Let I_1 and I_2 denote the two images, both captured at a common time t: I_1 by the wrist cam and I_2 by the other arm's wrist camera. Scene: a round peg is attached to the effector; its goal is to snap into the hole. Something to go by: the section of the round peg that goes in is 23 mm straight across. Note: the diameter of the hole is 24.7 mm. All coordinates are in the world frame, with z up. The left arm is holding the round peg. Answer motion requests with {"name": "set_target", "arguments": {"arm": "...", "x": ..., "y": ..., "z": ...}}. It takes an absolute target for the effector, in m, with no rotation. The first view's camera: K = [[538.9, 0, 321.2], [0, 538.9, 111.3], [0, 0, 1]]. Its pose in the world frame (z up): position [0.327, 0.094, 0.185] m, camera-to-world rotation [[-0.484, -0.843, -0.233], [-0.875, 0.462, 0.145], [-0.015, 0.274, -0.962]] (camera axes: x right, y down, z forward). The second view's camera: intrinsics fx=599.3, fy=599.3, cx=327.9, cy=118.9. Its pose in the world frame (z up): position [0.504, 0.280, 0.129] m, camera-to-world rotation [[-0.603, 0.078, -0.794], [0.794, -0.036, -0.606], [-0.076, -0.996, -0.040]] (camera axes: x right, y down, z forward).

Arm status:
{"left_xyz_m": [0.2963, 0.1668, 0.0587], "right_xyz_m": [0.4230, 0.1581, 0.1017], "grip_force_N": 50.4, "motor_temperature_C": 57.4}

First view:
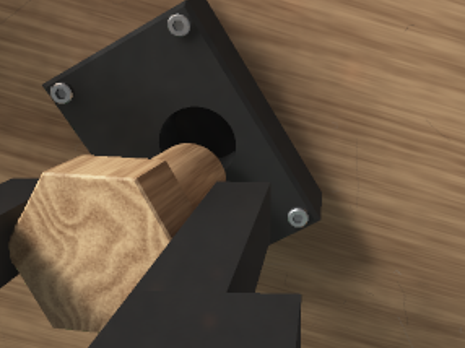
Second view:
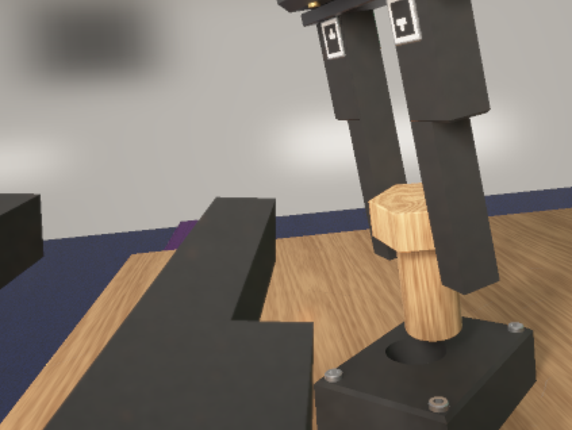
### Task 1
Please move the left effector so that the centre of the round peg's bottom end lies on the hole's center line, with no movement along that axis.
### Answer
{"name": "set_target", "arguments": {"arm": "left", "x": 0.3035, "y": 0.1620, "z": 0.0587}}
